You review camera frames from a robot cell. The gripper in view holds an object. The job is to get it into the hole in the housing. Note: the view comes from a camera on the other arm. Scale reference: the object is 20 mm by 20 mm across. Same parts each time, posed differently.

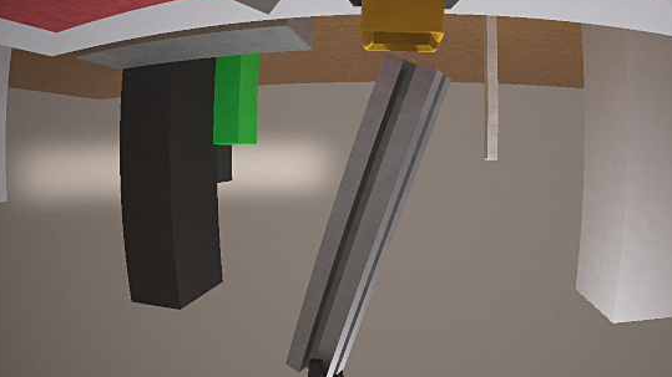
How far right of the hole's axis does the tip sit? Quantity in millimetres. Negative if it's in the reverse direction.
+7.0
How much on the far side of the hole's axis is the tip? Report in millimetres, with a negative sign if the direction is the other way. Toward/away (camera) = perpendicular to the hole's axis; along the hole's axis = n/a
+6.7
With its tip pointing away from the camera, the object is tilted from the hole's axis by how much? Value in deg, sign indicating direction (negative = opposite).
-7
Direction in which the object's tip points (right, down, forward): [0.34, -0.92, -0.20]

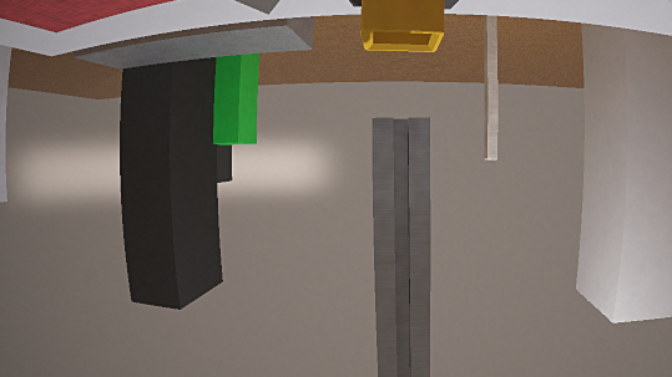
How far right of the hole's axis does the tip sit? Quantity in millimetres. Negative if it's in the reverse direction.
+0.3
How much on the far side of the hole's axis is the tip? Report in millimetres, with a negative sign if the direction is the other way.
+9.3
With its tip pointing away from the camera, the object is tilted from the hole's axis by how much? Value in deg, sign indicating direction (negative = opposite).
0
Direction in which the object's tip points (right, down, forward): [-0.01, -1.00, -0.08]

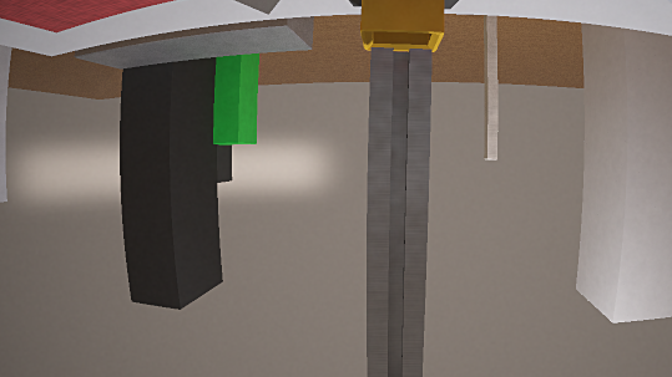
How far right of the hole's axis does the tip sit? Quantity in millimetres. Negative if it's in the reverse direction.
0.0
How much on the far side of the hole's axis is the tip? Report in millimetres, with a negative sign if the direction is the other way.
0.0
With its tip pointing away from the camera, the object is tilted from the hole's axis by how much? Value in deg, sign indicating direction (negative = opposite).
0
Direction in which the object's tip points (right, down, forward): [0.02, -1.00, -0.08]

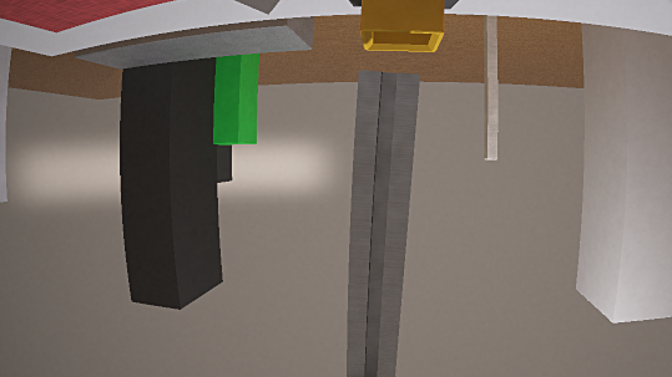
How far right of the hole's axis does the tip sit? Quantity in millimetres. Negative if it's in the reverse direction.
-3.3
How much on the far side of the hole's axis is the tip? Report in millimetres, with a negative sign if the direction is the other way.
-0.2
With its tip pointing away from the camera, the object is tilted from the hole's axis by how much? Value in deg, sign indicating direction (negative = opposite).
-9
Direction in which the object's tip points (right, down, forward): [0.08, -0.97, -0.23]

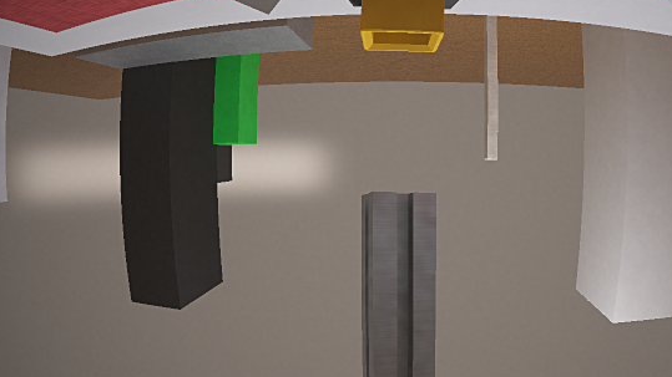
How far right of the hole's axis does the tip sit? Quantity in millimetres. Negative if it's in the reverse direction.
-0.1
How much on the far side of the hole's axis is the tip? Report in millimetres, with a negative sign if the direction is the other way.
-8.3
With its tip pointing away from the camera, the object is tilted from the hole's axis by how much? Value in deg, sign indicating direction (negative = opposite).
+10
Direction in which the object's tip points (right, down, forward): [0.00, -1.00, 0.08]

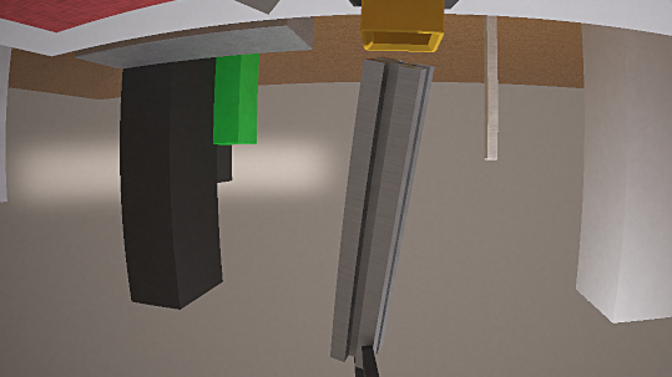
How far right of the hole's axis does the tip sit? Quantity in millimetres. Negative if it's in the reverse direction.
+0.1
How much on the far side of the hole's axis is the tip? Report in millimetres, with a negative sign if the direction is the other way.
0.0
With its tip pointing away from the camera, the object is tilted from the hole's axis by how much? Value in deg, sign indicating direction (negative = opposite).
-18
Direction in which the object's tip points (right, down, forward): [0.17, -0.91, -0.38]

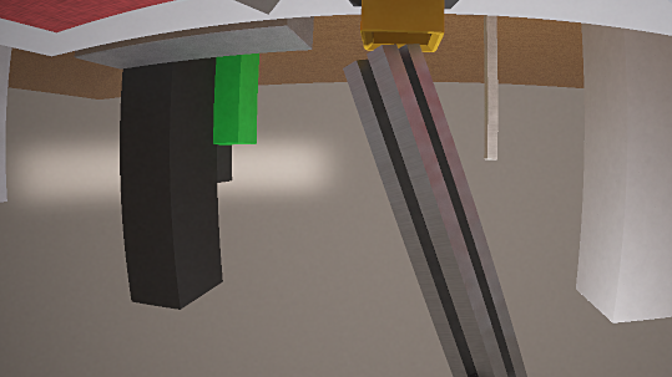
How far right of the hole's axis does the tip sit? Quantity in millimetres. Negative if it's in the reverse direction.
-6.8
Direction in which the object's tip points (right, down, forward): [-0.33, -0.94, -0.09]

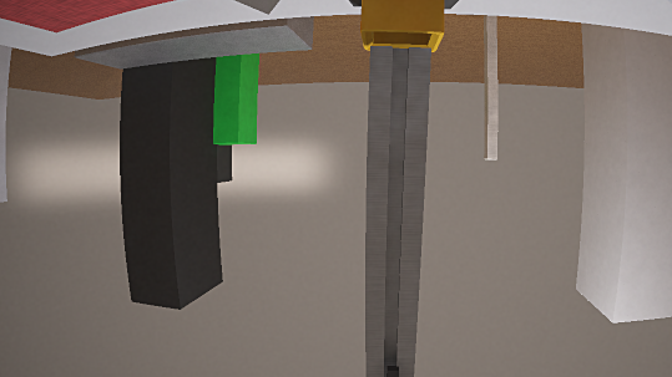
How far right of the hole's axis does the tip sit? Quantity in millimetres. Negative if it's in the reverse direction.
-0.2
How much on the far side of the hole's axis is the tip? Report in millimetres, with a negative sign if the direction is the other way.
0.0
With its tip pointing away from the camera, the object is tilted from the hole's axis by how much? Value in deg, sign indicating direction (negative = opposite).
-9
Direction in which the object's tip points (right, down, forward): [0.04, -0.97, -0.24]
